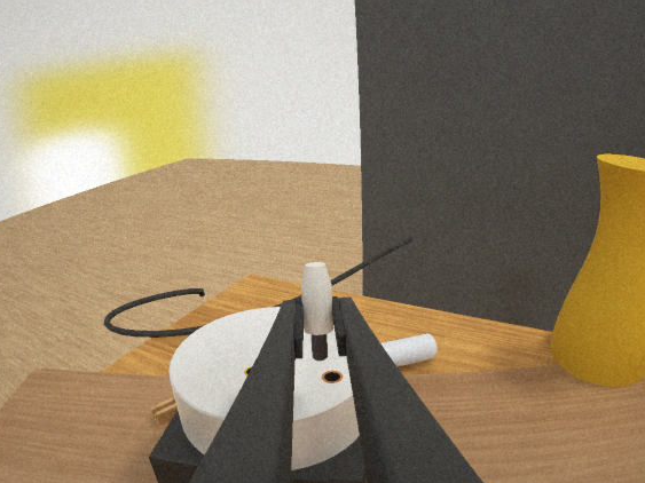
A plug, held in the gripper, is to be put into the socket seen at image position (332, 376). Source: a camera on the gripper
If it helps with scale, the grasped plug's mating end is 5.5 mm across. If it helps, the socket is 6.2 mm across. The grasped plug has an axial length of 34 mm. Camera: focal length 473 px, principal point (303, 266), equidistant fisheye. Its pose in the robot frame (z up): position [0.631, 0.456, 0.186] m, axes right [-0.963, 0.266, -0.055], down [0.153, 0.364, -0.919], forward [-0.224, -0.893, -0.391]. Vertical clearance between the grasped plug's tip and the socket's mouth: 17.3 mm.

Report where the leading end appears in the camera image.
(320, 358)
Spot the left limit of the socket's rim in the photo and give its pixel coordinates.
(324, 377)
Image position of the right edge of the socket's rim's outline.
(340, 376)
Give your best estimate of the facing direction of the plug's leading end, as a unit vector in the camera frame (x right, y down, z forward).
[0.06, 0.97, 0.23]
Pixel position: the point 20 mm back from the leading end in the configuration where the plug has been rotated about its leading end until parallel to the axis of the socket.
(317, 308)
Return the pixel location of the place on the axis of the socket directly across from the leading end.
(331, 339)
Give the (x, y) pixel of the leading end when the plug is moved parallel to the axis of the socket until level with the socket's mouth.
(321, 397)
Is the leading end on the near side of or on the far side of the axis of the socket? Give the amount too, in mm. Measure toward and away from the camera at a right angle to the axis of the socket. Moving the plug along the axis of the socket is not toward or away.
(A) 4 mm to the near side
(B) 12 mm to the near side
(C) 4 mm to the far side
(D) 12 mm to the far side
B
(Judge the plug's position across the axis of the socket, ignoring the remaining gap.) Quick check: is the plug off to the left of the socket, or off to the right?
It's off to the left.
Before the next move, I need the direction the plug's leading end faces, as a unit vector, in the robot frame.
[0.04, 0.16, -0.99]
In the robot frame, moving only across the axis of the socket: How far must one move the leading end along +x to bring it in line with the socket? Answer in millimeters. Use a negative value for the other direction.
-8
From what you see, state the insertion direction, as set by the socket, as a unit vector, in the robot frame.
[0.00, 0.00, -1.00]
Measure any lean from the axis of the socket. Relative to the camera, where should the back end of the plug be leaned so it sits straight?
Toward the camera
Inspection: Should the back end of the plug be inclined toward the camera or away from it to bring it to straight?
The back end should be inclined 9.5° toward the camera.
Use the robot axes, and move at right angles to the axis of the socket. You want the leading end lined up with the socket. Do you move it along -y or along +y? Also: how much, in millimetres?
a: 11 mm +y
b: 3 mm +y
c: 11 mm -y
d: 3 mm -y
c
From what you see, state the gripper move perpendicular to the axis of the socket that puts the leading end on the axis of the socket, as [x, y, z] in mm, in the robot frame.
[-7.6, -10.7, 0.0]
